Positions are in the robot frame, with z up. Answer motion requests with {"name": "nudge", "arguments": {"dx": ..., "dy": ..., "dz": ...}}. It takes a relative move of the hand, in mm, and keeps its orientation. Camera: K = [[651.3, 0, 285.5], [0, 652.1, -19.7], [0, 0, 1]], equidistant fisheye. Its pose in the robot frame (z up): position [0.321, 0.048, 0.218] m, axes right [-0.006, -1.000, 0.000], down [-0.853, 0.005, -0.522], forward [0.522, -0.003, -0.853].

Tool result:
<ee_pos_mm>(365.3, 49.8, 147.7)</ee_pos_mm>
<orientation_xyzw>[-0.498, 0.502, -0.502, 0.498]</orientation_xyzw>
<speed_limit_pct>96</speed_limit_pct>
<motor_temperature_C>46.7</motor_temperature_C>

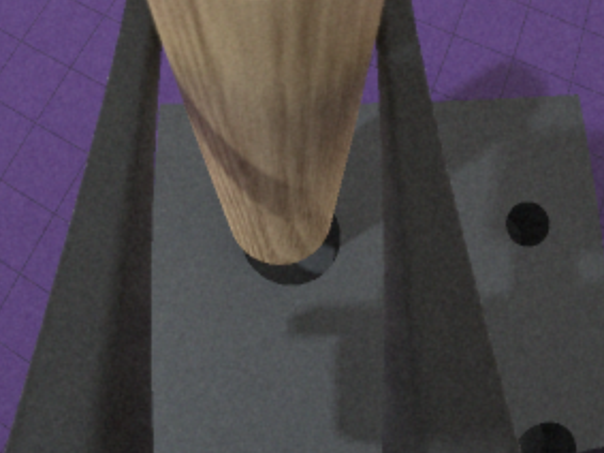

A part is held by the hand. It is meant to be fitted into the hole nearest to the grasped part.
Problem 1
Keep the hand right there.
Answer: {"name": "nudge", "arguments": {"dx": 0.0, "dy": 0.0, "dz": 0.0}}
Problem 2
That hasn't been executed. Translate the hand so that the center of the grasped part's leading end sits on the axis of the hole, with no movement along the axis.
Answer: {"name": "nudge", "arguments": {"dx": -3.4, "dy": -3.0, "dz": 0.0}}
